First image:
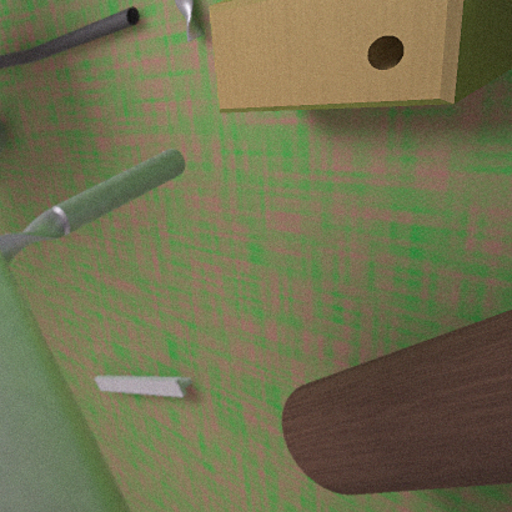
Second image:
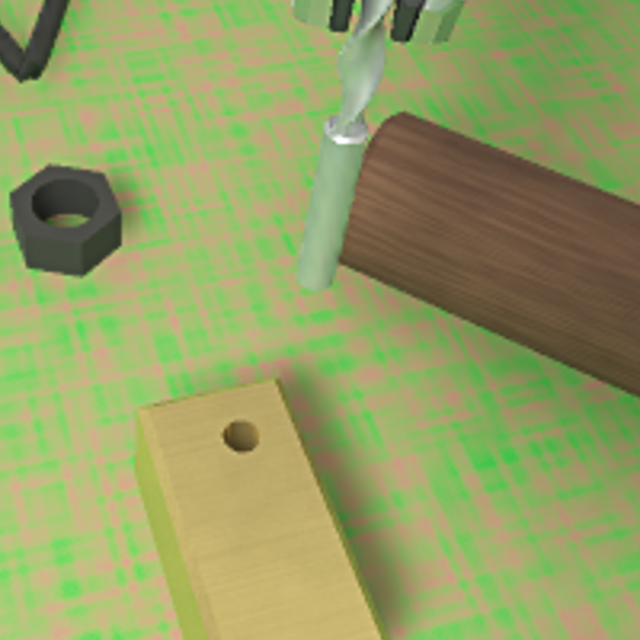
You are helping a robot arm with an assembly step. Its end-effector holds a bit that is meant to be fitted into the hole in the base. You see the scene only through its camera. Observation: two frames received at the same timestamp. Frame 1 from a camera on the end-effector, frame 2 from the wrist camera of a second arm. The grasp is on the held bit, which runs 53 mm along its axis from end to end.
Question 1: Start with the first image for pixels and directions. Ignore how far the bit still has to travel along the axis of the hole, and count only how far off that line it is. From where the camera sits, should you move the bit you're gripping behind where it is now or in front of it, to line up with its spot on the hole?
In front
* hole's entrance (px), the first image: [385, 53]
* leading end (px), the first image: [175, 161]
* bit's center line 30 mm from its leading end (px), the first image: [22, 240]
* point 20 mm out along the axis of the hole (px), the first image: [312, 91]
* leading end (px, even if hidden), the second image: [314, 278]
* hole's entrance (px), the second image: [241, 436]
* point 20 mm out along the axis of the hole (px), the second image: [254, 359]
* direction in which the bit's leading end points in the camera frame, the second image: [-0.05, 0.64, 0.76]
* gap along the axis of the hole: 44 mm
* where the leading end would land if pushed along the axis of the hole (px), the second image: [272, 468]
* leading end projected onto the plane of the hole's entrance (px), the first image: [346, 72]
